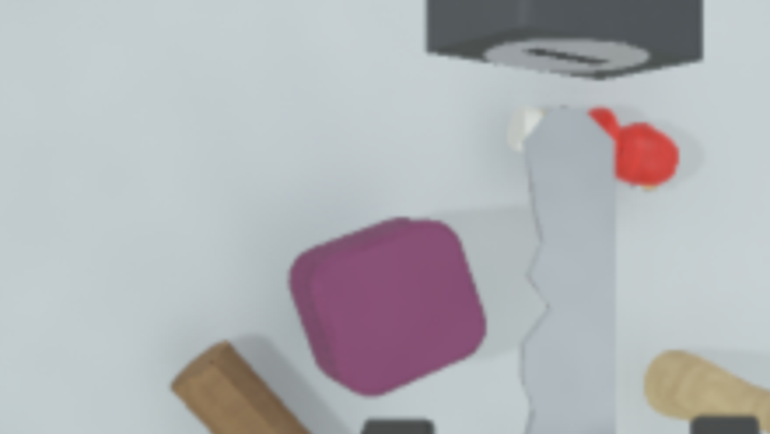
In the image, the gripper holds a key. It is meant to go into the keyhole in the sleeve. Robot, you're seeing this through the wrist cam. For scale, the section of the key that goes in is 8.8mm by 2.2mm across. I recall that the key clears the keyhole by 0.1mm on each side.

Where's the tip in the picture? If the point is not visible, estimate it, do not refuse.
(564, 109)
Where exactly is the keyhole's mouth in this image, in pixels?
(567, 56)
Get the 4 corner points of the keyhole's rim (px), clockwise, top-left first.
(518, 51), (536, 47), (613, 60), (595, 64)
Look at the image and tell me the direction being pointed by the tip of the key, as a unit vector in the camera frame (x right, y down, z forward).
[0.00, -1.00, 0.01]
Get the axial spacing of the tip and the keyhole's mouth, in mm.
4.6 mm
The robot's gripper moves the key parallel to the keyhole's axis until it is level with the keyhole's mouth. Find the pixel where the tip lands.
(564, 59)
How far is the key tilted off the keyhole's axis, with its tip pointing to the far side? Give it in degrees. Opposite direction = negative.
-6
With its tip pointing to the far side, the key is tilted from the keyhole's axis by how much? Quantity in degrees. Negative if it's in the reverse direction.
-6
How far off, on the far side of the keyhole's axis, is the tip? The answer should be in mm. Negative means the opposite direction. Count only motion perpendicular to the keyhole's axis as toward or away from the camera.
1.4
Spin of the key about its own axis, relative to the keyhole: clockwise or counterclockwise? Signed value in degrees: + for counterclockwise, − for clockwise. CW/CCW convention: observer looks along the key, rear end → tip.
28
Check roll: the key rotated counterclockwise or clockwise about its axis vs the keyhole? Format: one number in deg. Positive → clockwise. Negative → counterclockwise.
-28
